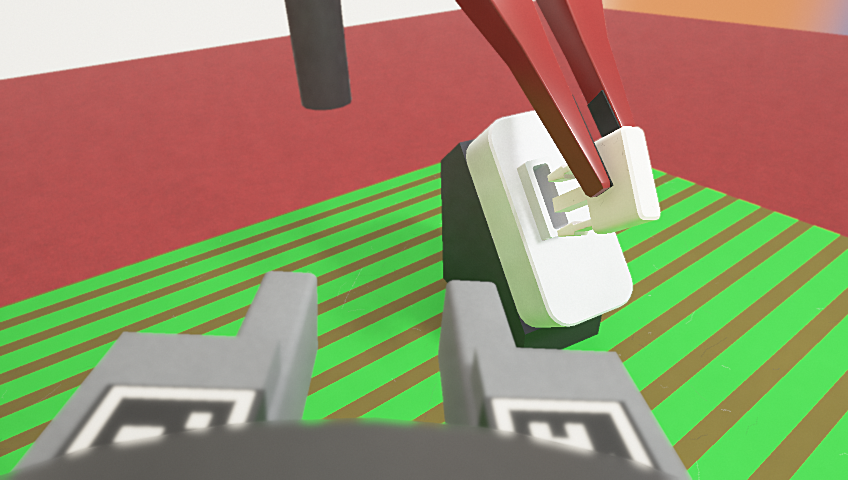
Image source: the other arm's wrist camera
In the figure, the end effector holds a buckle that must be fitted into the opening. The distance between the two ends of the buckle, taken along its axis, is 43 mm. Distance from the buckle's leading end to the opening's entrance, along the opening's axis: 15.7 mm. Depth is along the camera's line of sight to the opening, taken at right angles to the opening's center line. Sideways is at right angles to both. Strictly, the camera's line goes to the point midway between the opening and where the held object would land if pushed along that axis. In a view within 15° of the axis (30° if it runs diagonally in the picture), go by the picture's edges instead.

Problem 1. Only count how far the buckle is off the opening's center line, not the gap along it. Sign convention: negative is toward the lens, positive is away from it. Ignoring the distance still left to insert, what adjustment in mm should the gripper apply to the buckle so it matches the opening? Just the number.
9.5
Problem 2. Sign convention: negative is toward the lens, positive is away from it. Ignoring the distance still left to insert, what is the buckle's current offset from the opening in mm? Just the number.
-9.5
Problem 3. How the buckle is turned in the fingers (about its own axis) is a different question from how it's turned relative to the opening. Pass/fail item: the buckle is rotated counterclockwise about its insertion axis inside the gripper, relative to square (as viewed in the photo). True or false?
False
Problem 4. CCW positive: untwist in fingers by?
+9°
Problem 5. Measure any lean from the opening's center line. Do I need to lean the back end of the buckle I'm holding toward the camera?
Yes.
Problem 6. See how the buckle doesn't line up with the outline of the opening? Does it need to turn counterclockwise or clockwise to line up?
counterclockwise
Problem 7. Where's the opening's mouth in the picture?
[550, 195]
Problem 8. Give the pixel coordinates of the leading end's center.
[559, 205]
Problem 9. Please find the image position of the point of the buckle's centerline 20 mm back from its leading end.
[594, 191]
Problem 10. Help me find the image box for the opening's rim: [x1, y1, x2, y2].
[531, 162, 569, 230]
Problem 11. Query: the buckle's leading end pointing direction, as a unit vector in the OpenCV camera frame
[-0.42, 0.21, 0.88]
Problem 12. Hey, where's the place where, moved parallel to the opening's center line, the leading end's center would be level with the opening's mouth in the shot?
[539, 214]
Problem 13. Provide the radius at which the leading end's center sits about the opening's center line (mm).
10.9
